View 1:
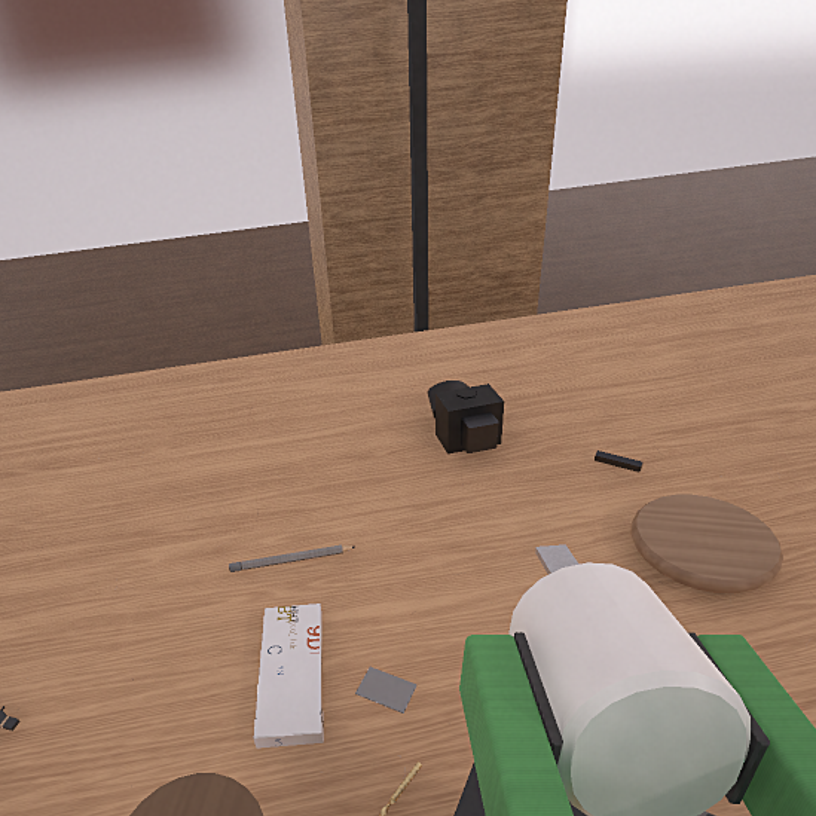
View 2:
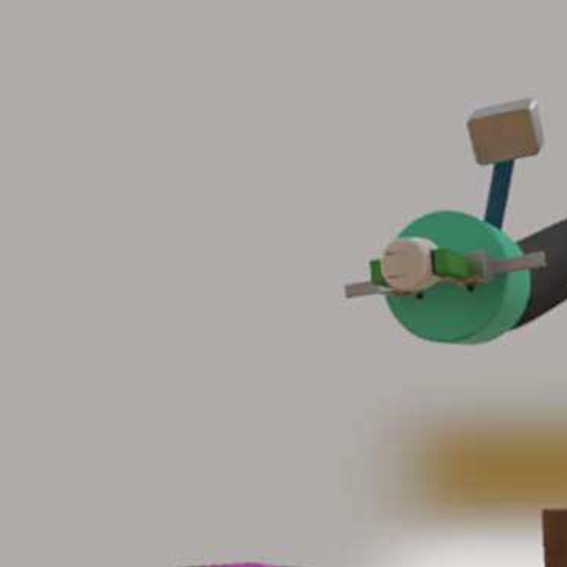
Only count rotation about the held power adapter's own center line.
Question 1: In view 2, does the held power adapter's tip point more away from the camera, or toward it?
toward
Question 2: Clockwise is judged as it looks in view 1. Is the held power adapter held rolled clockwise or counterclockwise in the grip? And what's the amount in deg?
5 degrees counterclockwise
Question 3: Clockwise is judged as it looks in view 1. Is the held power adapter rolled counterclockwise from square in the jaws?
yes
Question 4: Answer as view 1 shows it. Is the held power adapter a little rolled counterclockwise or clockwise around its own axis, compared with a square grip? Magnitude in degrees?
5 degrees counterclockwise
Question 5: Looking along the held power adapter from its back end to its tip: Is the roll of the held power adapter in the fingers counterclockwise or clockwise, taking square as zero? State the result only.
counterclockwise
